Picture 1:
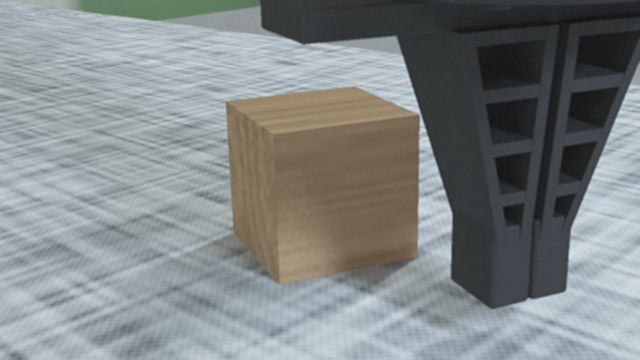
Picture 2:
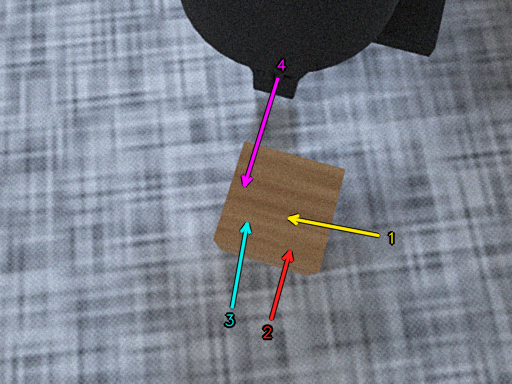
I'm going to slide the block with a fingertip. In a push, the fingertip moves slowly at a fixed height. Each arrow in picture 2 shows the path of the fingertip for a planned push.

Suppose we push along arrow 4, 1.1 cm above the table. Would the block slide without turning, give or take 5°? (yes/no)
no
